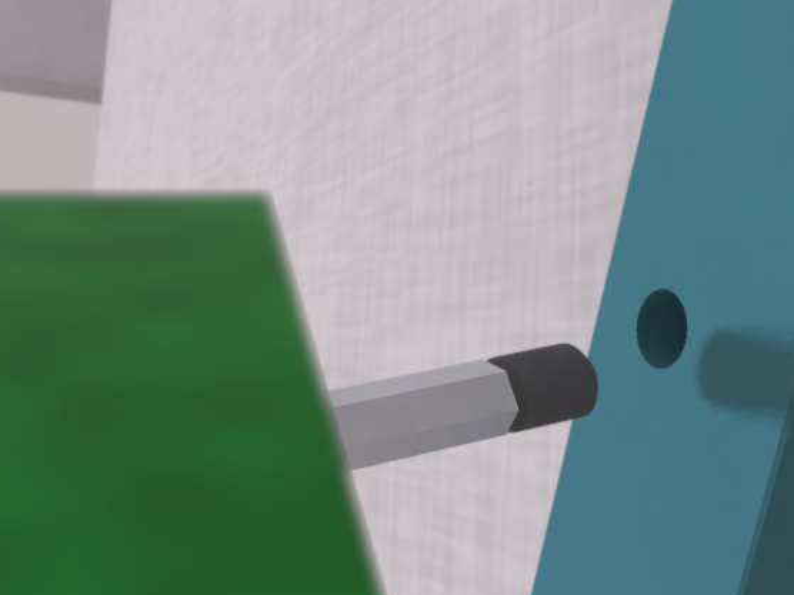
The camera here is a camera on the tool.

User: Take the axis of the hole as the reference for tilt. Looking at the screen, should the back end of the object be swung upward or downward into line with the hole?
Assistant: upward

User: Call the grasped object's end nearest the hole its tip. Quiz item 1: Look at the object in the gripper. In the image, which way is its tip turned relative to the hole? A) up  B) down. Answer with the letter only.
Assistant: A

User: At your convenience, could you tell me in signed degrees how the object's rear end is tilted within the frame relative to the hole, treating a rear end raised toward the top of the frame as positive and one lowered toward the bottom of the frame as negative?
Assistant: -14°

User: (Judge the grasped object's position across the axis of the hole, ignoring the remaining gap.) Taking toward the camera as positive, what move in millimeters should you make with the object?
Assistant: -3.2 mm

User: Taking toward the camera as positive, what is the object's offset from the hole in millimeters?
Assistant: 3.2 mm

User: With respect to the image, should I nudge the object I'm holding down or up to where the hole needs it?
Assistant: up

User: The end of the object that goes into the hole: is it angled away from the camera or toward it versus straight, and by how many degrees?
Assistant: Away from the camera, 8°

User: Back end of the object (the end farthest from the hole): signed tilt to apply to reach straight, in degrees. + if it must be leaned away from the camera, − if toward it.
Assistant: 8°

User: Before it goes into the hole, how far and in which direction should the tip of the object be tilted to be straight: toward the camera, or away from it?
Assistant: 8° toward the camera
